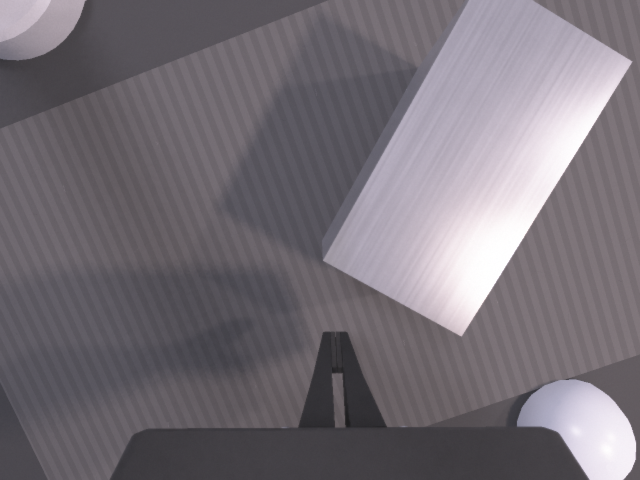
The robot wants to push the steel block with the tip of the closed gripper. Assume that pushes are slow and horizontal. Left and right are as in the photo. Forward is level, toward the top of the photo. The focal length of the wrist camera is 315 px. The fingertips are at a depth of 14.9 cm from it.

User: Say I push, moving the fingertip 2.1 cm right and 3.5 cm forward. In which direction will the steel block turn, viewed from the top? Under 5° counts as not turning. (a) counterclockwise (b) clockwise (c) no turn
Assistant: c
